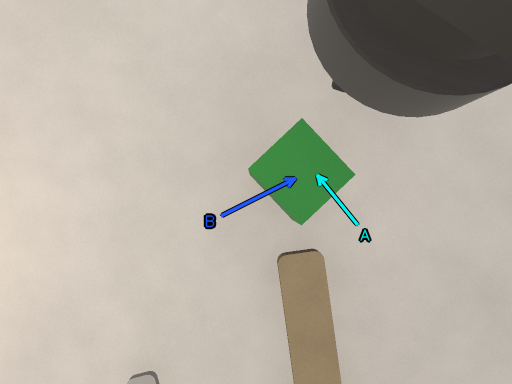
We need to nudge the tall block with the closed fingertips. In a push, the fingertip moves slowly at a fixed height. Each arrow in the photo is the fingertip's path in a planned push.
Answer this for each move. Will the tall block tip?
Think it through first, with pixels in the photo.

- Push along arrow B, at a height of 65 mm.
Center of mass: (296, 174)
Path: (222, 215) to (294, 178)
The push is 65 mm up, and the edge of the base is 15 mm past the center of mass.
Tipping takes table friction over about 0.2, and most tables have more.
Answer: Yes
